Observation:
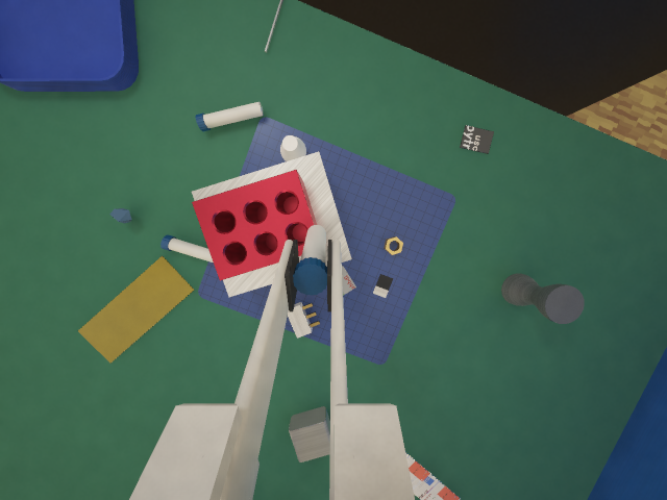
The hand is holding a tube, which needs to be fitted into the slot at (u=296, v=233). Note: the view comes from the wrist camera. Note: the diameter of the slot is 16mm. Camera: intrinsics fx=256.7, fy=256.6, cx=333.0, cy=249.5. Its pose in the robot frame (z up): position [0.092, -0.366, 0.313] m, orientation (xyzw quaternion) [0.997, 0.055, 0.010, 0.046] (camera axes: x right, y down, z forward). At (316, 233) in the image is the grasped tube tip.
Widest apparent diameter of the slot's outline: 21 px
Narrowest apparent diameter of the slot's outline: 21 px
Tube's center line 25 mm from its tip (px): (315, 245)
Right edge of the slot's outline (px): (307, 233)
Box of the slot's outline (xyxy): [286, 223, 307, 244]
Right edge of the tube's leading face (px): (325, 233)
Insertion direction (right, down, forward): [-0.02, -0.09, 1.00]
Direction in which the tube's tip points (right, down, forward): [-0.02, -0.38, 0.93]

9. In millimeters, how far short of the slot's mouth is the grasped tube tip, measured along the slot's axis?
Unclear when looking along the axis: roughly 0 to 11 mm. A side view would help.
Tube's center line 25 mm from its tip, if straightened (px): (314, 234)
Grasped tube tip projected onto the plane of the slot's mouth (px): (317, 233)

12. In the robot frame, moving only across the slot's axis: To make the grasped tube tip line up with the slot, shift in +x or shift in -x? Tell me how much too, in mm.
15.2 mm -x

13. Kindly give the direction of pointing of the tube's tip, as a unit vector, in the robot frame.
[-0.04, 0.29, -0.96]

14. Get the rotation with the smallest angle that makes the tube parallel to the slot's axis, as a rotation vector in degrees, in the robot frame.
[-17, -2, 0]

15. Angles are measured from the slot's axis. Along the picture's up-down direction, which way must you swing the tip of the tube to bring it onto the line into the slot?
Downward
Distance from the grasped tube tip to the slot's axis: 15.4 mm
